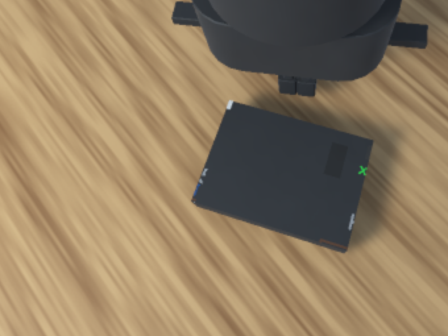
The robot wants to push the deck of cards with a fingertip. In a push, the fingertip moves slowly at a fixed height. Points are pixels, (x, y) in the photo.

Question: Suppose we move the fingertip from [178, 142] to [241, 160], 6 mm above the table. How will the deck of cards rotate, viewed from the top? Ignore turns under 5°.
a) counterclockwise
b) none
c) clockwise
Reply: b
